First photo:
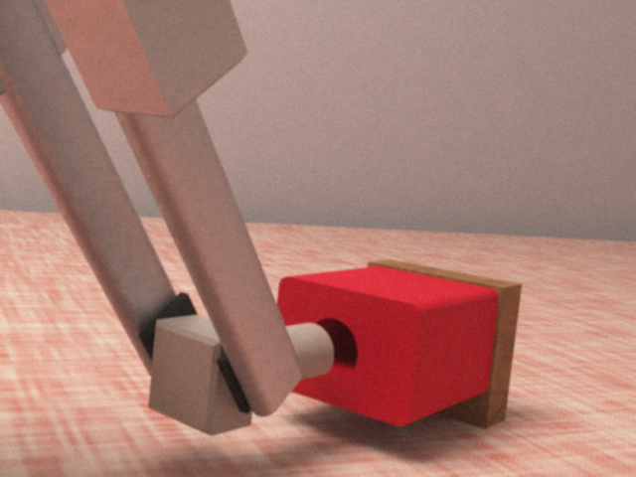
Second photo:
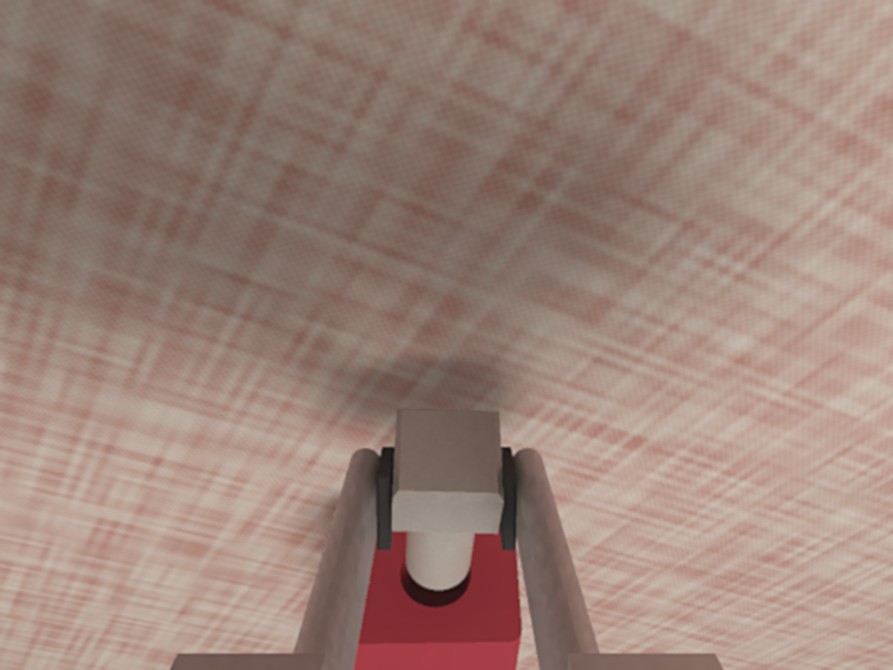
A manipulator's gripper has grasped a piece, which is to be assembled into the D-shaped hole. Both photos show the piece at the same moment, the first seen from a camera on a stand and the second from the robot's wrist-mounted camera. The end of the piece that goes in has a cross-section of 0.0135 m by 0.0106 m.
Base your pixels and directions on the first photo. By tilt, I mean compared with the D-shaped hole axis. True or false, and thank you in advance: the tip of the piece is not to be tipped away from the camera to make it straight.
False
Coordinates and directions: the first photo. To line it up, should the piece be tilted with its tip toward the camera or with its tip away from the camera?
Tilt it 2° with its tip away from the camera.
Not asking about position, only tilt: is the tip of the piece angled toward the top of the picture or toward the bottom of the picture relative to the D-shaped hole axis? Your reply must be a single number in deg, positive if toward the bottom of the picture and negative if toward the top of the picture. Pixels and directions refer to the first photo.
2
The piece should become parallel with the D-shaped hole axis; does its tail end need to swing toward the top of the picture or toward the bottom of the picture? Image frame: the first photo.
Down
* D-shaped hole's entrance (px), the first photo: (331,349)
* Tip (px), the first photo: (312,351)
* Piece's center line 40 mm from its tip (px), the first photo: (185,375)
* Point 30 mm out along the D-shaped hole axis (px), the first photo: (250,369)
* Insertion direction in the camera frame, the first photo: [0.59, -0.03, 0.80]
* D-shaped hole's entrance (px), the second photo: (435,573)
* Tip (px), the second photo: (438,560)
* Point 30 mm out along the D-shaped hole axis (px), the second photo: (434,501)
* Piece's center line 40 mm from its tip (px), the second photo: (448,454)
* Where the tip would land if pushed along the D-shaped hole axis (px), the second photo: (438,575)
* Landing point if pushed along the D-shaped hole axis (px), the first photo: (329,347)
